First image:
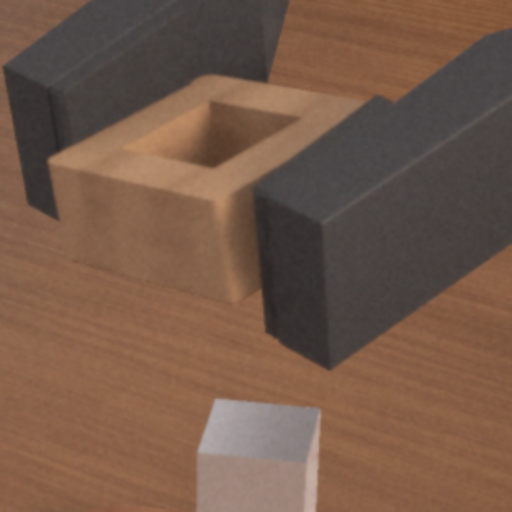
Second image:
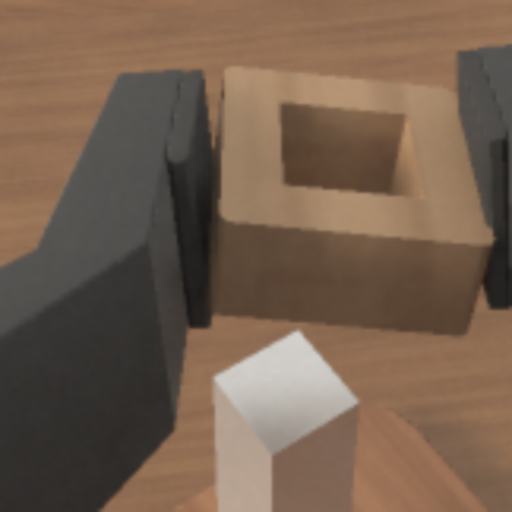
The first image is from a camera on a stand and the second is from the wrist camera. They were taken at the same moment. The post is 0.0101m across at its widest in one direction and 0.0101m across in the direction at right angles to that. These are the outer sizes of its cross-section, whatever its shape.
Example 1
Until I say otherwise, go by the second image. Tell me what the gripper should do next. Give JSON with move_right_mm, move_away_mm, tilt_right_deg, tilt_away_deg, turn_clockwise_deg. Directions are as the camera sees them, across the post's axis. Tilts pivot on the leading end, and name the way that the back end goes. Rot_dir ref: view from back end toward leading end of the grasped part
{"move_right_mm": -3.7, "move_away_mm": -1.3, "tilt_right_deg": -7, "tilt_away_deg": -6, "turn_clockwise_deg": -34}
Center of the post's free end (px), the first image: (259, 430)
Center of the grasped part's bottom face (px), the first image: (226, 234)
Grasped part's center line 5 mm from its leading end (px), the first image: (219, 183)
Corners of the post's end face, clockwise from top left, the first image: (215, 398), (320, 408), (306, 463), (197, 452)
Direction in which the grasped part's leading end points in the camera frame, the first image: [0.22, 0.85, 0.48]
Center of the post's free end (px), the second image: (285, 389)
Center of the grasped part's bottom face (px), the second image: (330, 237)
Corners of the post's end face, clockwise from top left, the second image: (213, 377), (298, 330), (359, 402), (271, 455)
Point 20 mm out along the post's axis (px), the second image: (288, 243)
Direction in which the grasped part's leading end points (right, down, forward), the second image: [-0.13, 0.88, 0.46]
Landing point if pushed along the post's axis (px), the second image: (323, 380)
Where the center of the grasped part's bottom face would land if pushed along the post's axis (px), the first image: (223, 420)
